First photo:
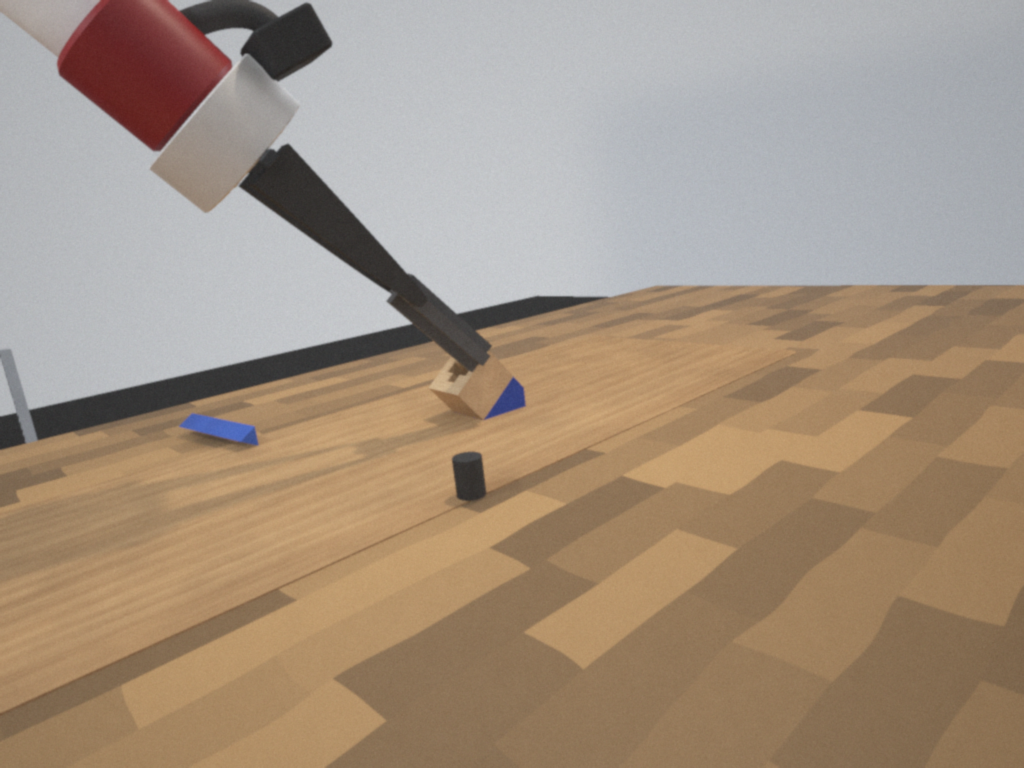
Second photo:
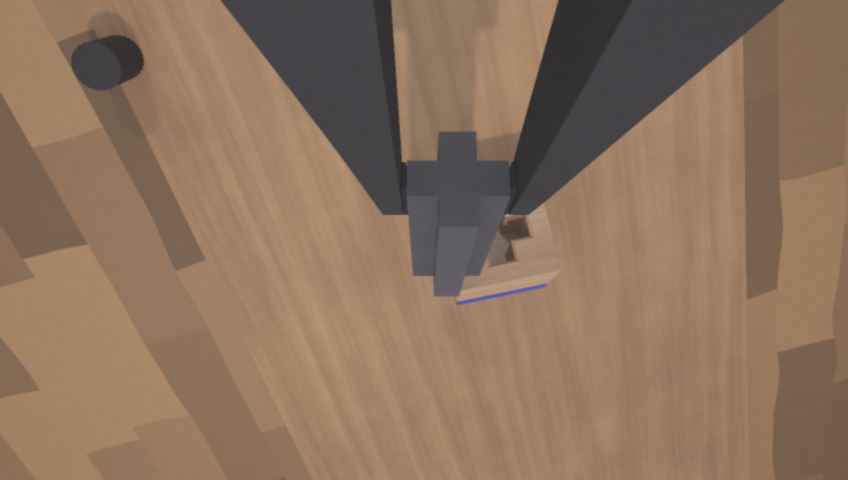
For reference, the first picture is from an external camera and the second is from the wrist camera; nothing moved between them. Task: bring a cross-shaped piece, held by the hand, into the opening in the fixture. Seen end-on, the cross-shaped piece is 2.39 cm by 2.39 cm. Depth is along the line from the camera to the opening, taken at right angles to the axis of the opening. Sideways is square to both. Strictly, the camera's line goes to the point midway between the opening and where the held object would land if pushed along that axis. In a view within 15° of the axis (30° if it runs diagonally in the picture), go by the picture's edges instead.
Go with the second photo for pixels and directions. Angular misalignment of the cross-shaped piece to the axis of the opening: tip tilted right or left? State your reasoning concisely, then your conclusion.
Tip at (446, 263)
50 mm back along its center line: (452, 218)
If it were straight, that would be at (441, 231)
The difference has a component of 11.2 px right
At about 3.59 px/mm, that's 11.2 / 3.59 = 3.1 mm
Its rear end leans asin(3.1 / 50) = 4° that way, so its tip points left
=> Left
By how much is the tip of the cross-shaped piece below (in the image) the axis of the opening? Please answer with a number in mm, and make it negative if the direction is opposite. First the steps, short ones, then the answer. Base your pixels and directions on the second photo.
Tip at (446, 263), opening at (495, 230)
Gap along the axis ≈ 4.2 mm
Pushed straight in, it lands at (446, 265)
Its miss has a component of 34.8 px toward the bottom of the picture
Scale that way ≈ 2.64 px/mm
Offset = 34.8 / 2.64 = 13.2 mm
=> 13.2
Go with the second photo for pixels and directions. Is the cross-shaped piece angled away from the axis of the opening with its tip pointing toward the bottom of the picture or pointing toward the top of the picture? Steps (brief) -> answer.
Tip at (446, 263)
50 mm back along its center line: (452, 218)
If it were straight, that would be at (441, 231)
The difference has a component of 12.9 px toward the top of the picture
At about 3.48 px/mm, that's 12.9 / 3.48 = 3.7 mm
Its rear end leans asin(3.7 / 50) = 4° that way, so its tip points toward the bottom of the picture
=> Down
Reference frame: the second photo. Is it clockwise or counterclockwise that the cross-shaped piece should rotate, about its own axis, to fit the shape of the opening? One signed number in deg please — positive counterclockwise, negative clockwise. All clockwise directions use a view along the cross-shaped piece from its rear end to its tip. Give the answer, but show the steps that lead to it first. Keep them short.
Across its tip, its midline runs from (412, 263) to (479, 263)
Matched to the opening, that would run from (413, 270) to (478, 257)
So it's rolled about 11° clockwise
=> 11
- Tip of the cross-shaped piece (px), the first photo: (479, 357)
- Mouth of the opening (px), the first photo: (459, 368)
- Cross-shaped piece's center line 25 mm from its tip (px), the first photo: (455, 336)
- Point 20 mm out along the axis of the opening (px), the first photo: (442, 351)
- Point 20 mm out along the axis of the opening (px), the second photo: (499, 216)
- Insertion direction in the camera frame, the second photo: [0.06, 0.22, 0.97]
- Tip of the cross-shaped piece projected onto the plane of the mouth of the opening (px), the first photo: (482, 361)
